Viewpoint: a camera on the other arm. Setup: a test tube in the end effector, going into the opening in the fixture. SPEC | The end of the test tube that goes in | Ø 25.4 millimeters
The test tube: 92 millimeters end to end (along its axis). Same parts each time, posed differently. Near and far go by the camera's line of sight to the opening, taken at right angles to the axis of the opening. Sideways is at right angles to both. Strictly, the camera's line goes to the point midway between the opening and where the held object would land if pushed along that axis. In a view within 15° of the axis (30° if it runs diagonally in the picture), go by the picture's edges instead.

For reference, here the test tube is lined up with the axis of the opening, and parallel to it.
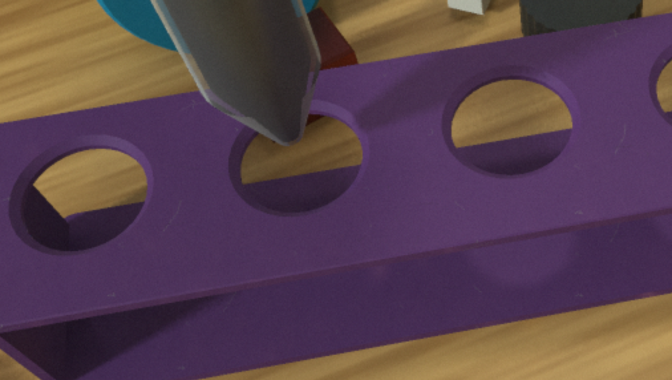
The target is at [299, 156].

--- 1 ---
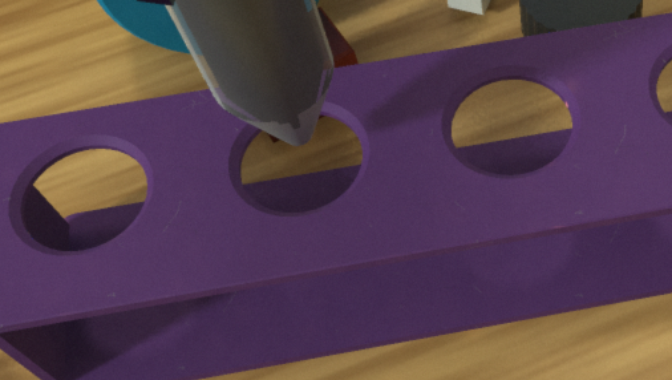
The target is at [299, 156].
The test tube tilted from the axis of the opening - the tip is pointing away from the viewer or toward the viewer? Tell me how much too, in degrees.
Away, 3°
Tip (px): [298, 134]
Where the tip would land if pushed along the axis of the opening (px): [308, 157]

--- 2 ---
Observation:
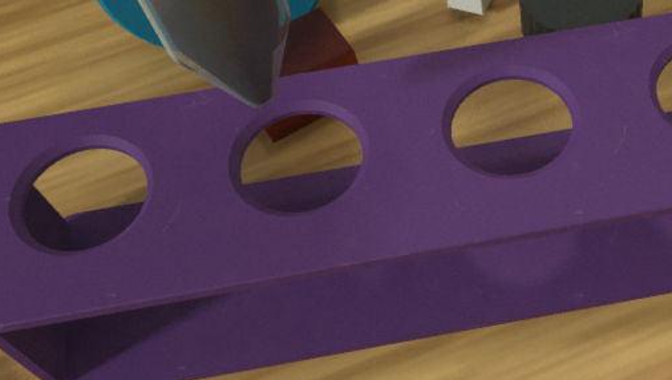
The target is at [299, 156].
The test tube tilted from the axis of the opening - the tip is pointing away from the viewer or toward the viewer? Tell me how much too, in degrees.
0°
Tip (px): [260, 96]
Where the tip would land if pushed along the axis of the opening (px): [282, 144]

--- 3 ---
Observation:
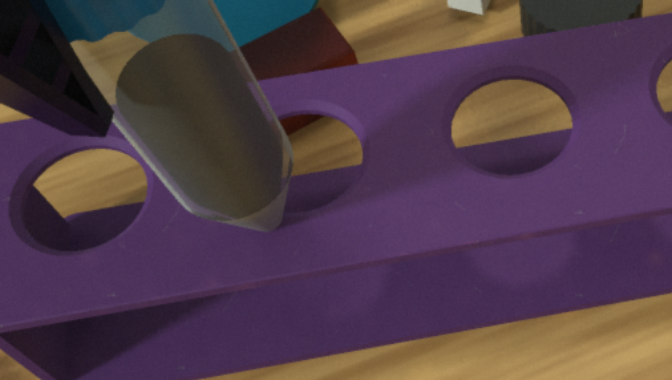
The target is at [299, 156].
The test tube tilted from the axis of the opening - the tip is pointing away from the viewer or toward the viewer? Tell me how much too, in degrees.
Away, 2°
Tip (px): [268, 219]
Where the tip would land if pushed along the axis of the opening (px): [269, 221]

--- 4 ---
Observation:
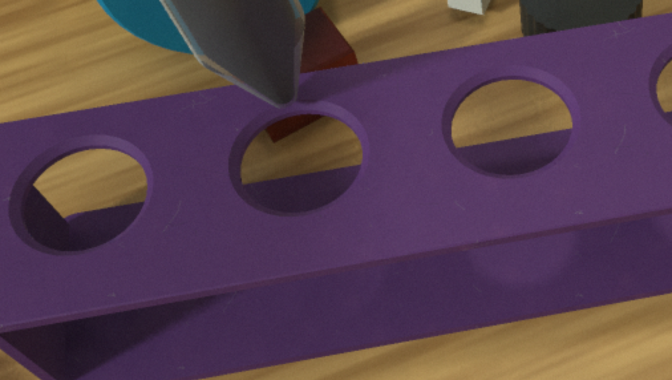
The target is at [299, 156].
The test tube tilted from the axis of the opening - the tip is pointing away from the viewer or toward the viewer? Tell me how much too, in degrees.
Toward, 2°
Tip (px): [284, 97]
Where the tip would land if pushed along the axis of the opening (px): [287, 104]

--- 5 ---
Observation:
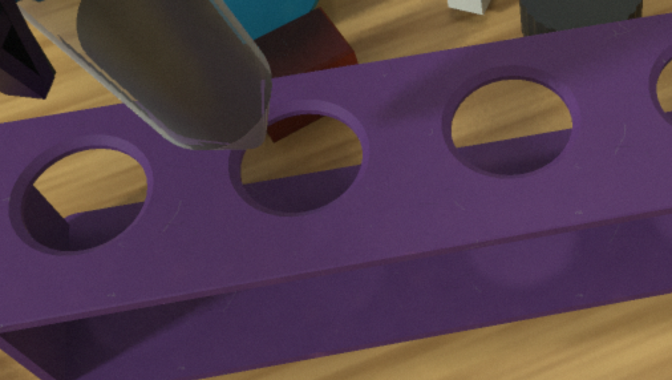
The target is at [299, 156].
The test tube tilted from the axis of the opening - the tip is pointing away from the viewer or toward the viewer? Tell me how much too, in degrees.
Away, 11°
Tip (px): [251, 135]
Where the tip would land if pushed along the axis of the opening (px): [271, 175]

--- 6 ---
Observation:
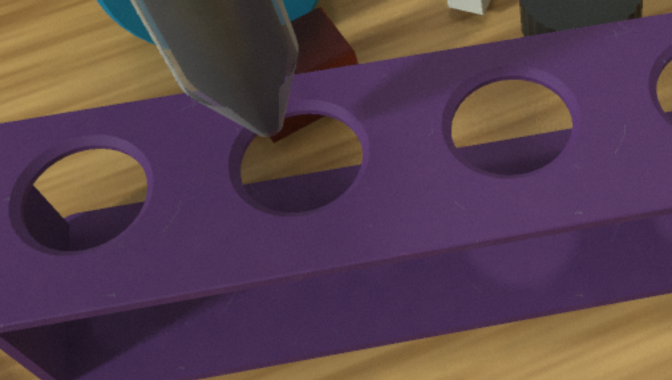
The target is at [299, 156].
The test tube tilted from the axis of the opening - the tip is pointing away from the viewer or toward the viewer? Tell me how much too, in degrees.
0°
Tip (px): [268, 125]
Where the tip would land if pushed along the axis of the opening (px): [282, 153]
